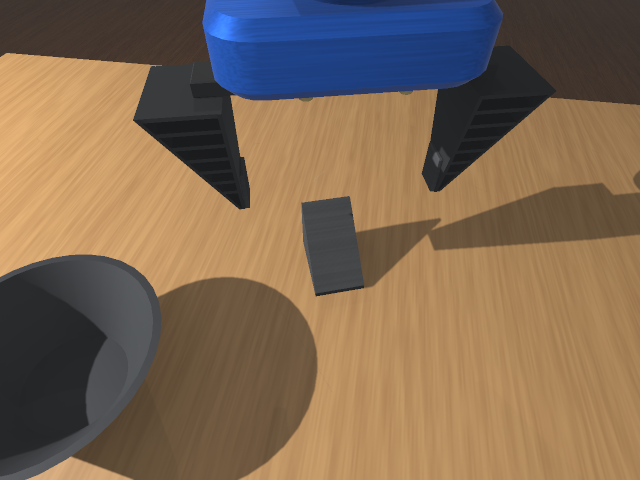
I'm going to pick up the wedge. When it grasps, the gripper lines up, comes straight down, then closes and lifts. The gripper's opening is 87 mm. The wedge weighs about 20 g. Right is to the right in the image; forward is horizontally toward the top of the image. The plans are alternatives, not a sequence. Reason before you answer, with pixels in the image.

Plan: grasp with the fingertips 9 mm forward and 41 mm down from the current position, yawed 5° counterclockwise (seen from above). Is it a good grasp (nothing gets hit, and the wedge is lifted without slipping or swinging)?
Open fingertips: [261, 244] and [406, 220]
Their height above the table: 18 mm
Way in: clear.
The fingers overlap it by 13 mm from their tips.
Width at the pads: 27 mm
Once gripped, the pads press on it head-on.
Weight: about 20 g
Center of mass: [330, 243], 3 mm horizontally from the middle of where it's gripped
The pads can hold that.
Answer: Yes

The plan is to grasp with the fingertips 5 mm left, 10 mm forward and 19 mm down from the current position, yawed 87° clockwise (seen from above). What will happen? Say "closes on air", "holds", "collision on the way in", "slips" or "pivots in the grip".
Open fingertips: [314, 156] and [345, 267]
Their height above the table: 40 mm
Way in: clear.
Between the pads: nothing. They close 6 mm short of it.
Answer: closes on air

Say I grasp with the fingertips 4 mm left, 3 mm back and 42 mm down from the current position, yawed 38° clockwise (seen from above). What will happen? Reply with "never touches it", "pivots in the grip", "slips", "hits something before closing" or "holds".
Open fingertips: [266, 221] and [401, 281]
Their height above the table: 17 mm
Way in: clear.
The fingers overlap it by 15 mm from their tips.
They meet a corner or a slope.
That's too steep for friction to hold.
Answer: slips

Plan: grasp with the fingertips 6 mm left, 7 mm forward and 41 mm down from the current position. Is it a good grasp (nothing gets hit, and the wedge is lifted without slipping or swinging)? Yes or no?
Open fingertips: [251, 242] and [399, 228]
Their height above the table: 18 mm
Way in: clear.
The fingers overlap it by 14 mm from their tips.
Width at the pads: 28 mm
Once gripped, the pads press on it head-on.
Weight: about 20 g
Center of mass: [330, 243], 2 mm horizontally from the middle of where it's gripped
The pads can hold that.
Answer: Yes

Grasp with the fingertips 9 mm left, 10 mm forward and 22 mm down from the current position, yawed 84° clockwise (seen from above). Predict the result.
Open fingertips: [305, 160] and [342, 270]
Their height above the table: 37 mm
Way in: clear.
Between the pads: nothing. They close 3 mm short of it.
Answer: The fingers miss it, and close on air.

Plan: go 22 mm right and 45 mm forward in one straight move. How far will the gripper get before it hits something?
Path of the gripper's tip: [339, 190] to [375, 137]
Height above the table: 59 mm to 59 mm
Nothing is in the way.
Answer: All the way
